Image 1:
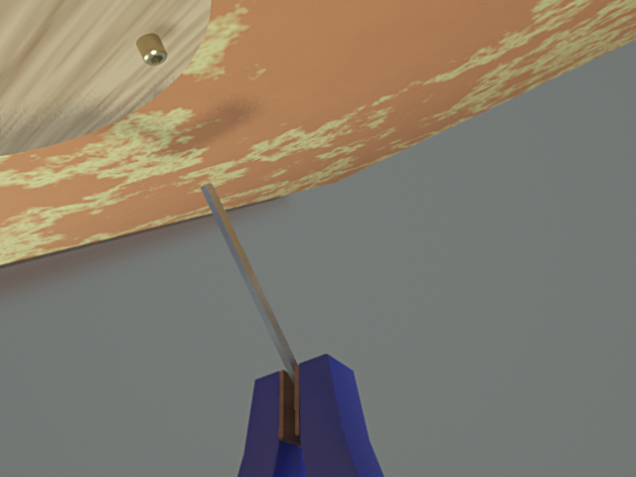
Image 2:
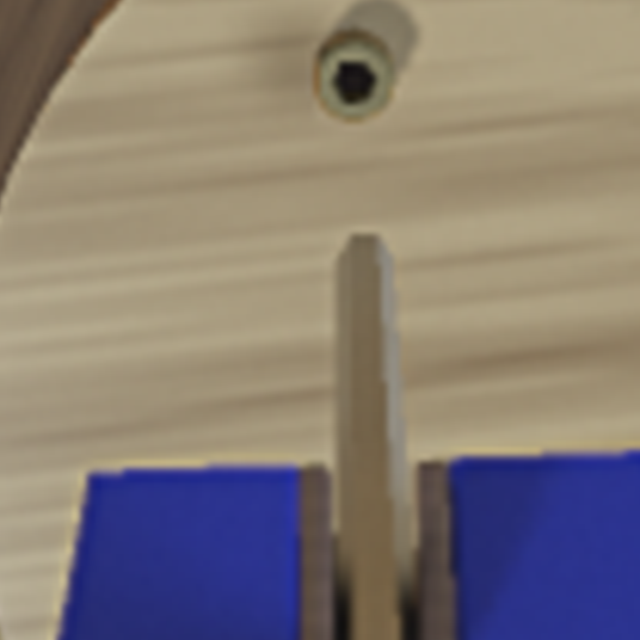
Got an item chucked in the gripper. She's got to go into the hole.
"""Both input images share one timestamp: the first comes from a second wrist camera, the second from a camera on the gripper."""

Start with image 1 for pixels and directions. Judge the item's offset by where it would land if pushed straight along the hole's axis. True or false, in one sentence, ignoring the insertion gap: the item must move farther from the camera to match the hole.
True, it must move farther from the camera.
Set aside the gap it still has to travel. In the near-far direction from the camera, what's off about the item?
It's too near the camera.
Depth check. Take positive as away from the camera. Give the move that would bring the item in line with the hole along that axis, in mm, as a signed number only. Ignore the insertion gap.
+2.6
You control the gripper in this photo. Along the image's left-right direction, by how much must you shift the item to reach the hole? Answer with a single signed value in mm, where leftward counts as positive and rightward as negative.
-2.1 mm
